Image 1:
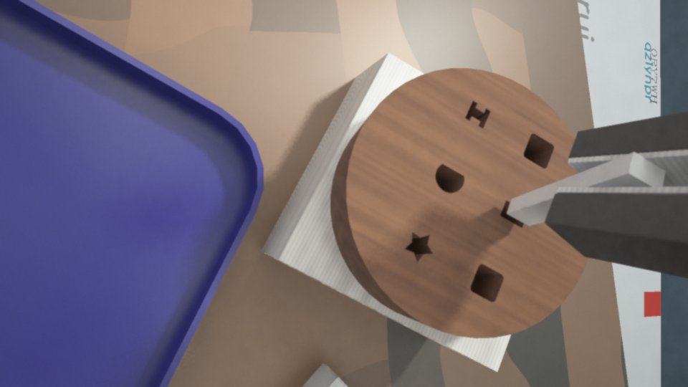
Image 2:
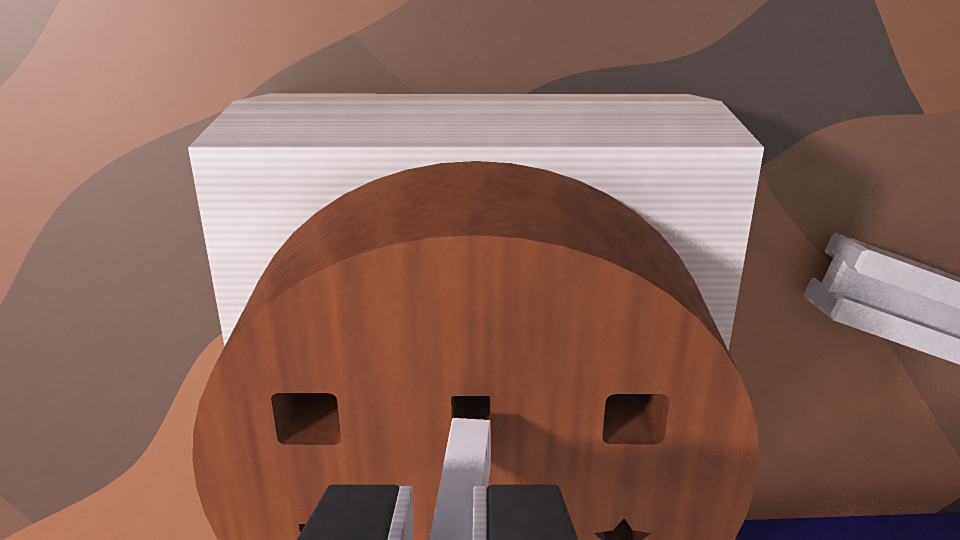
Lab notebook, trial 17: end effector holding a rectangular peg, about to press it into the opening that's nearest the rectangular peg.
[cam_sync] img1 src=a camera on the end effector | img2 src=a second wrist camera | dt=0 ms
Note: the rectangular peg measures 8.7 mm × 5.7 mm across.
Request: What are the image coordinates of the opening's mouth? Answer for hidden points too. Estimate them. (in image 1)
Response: (514, 214)
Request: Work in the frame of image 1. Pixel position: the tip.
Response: (520, 212)
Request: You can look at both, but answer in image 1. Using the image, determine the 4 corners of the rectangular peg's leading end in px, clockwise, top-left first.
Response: (511, 198), (534, 210), (529, 226), (506, 213)
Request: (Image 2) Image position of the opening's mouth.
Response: (471, 419)
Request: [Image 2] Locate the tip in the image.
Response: (471, 441)
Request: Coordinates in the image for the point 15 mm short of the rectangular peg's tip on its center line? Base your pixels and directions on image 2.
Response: (459, 520)
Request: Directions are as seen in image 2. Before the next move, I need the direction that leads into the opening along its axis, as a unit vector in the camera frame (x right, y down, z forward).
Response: [0.00, -0.47, 0.88]
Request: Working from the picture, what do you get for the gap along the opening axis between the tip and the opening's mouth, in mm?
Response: 4 mm
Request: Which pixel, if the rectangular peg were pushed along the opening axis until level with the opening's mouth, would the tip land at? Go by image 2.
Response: (472, 422)
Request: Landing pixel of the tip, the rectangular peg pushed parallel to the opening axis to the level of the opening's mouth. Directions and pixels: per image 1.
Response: (512, 213)
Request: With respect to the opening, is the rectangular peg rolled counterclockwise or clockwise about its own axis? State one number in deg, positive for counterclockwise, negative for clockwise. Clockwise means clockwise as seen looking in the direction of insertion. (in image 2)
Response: 0
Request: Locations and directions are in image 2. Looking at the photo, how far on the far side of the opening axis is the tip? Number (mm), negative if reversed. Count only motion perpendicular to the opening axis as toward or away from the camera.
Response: 1
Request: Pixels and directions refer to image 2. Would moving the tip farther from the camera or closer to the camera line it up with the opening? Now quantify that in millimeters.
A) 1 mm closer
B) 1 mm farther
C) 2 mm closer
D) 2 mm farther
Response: A
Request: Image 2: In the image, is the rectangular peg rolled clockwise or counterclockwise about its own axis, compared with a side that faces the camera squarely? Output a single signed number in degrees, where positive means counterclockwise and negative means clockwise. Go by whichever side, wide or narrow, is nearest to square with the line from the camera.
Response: 7
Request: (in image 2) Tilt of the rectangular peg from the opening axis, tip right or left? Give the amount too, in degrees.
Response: right, 5 degrees
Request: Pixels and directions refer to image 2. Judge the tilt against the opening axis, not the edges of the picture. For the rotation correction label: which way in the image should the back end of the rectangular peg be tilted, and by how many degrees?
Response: Right, 5°
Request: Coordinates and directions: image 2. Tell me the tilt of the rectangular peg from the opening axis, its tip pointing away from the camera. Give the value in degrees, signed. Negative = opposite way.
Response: -2
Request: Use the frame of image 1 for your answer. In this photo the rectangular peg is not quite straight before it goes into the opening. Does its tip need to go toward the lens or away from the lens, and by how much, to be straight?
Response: Away from the lens, 2°
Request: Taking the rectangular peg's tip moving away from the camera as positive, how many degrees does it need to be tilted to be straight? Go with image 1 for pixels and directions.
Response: 2°
